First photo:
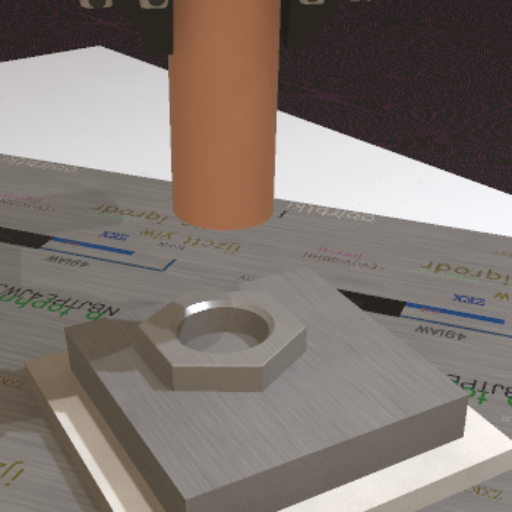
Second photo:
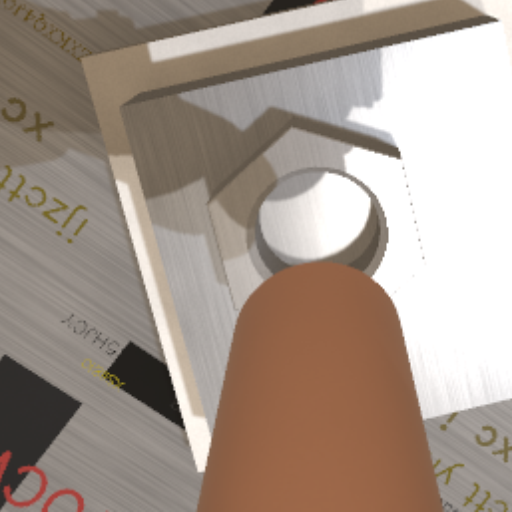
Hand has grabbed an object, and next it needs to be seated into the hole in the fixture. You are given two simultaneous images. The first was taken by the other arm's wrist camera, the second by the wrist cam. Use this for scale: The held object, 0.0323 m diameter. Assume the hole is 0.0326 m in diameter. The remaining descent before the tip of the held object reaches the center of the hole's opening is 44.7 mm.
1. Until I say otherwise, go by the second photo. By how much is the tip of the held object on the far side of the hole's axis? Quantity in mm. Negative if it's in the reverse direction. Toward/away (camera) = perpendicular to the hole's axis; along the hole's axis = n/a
+1.6
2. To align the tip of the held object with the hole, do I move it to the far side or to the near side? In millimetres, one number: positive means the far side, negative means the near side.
-1.6
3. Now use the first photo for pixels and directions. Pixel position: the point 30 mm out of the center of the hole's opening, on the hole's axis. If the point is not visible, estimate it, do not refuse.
[219, 248]
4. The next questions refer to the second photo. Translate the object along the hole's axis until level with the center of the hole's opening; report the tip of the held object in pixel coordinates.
[323, 241]
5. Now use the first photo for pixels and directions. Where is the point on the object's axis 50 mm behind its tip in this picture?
[223, 51]
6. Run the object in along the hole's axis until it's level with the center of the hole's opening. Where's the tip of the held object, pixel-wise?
[228, 326]
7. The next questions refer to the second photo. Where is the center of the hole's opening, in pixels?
[317, 235]
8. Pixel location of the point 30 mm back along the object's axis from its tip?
[319, 461]
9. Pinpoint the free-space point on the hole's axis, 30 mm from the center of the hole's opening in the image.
[313, 294]
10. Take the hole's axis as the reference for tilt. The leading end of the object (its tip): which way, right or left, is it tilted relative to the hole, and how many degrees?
Left, 2°
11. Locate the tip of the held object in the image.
[318, 341]
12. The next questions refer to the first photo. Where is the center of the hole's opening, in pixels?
[222, 325]
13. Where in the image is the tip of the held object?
[223, 208]
